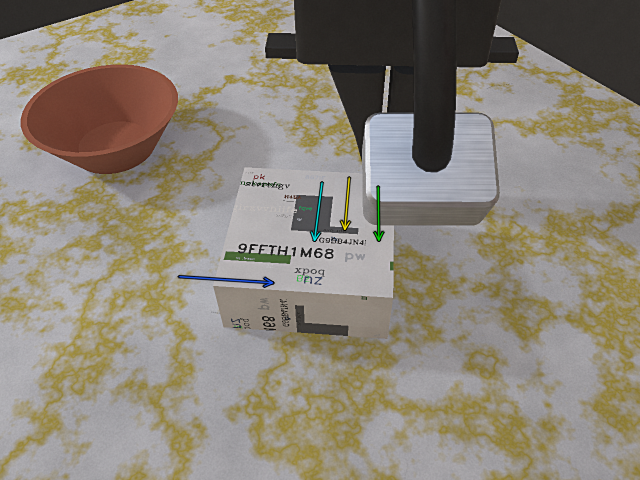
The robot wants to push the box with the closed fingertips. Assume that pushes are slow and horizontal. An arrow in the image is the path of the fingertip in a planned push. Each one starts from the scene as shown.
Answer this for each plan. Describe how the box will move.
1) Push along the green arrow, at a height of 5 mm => It slides, and turns clockwise by about 20° (seen from above).
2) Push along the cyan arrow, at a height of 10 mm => It slides along with almost no turn.
